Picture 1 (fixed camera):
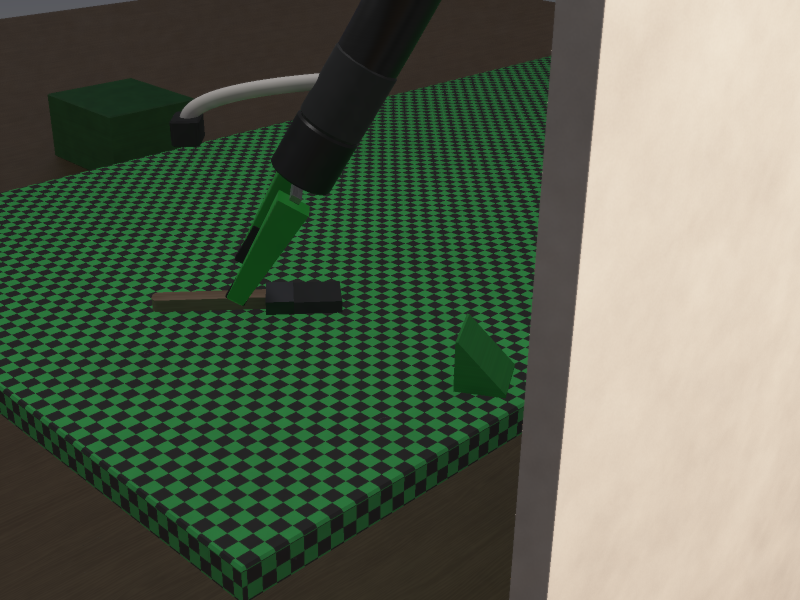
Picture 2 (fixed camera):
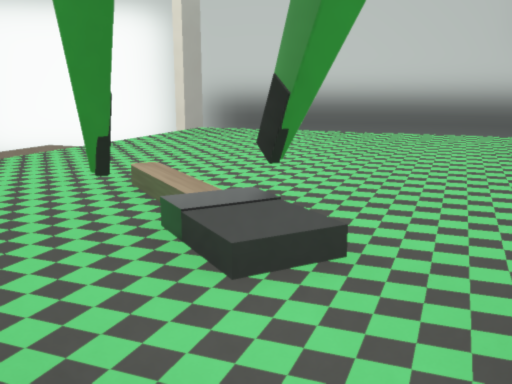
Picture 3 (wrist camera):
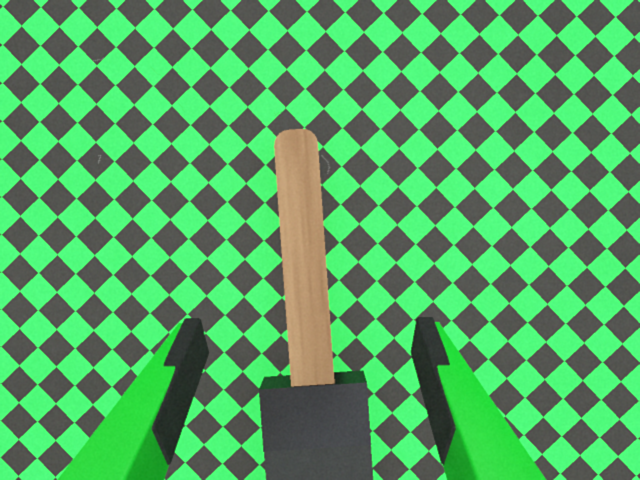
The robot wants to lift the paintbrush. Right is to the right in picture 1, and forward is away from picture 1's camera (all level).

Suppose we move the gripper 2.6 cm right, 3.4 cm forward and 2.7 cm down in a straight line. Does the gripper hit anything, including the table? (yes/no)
yes
